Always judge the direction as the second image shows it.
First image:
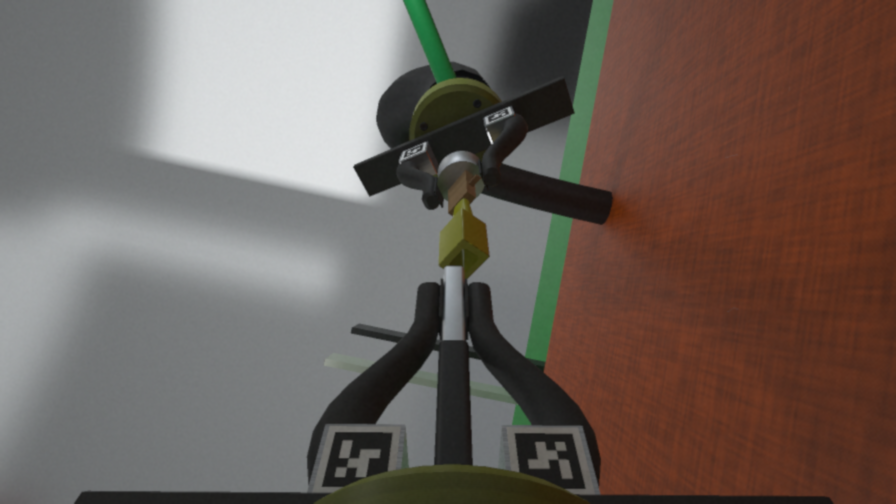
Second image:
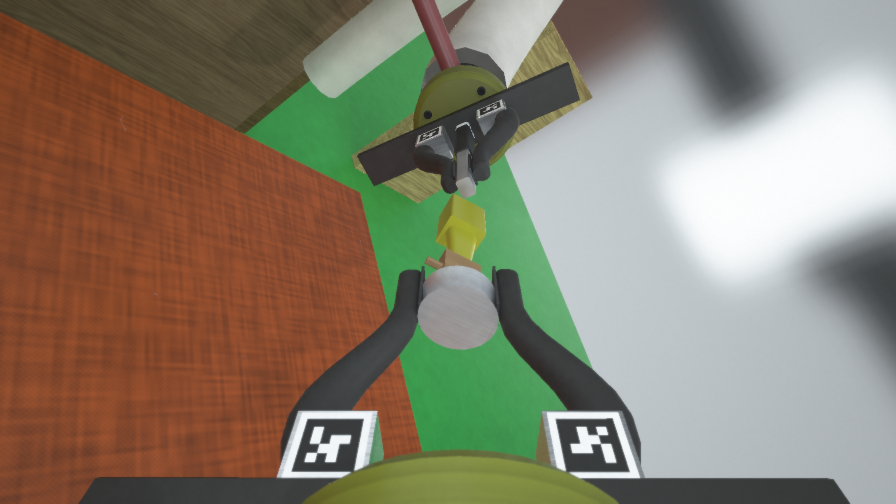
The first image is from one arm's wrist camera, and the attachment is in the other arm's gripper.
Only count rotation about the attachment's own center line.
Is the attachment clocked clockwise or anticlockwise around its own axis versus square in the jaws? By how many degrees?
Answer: 30° clockwise
